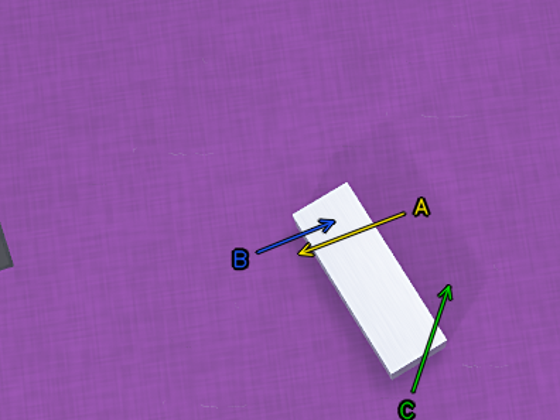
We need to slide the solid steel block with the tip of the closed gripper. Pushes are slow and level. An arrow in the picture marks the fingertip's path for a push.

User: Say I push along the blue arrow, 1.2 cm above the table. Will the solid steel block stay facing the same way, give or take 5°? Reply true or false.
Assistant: false
